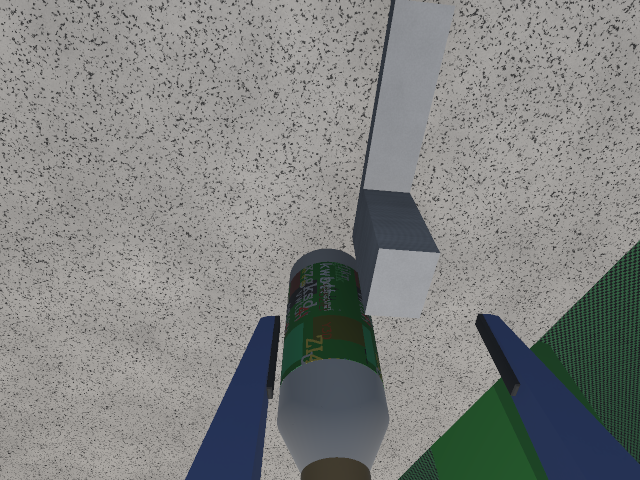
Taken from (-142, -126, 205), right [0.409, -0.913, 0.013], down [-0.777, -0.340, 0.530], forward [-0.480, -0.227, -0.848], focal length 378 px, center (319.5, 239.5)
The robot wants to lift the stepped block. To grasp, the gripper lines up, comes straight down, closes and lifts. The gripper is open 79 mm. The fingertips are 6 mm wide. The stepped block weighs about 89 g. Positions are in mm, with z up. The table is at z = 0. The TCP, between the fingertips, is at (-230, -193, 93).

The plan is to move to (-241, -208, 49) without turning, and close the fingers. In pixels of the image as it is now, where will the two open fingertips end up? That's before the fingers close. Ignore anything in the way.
(307, 283) and (457, 282)

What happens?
It's held firmly, and lifts cleanly.

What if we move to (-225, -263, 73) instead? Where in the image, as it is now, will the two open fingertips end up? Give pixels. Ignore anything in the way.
(424, 325) and (587, 324)

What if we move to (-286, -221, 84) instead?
(294, 397) and (448, 396)

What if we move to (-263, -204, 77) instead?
(281, 348) and (442, 346)

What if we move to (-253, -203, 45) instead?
(289, 291) and (434, 290)

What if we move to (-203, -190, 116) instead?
(297, 309) and (545, 307)

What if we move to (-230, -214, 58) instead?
(325, 282) and (485, 280)

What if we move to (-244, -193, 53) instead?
(276, 281) and (431, 280)

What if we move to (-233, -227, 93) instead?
(354, 347) and (539, 345)
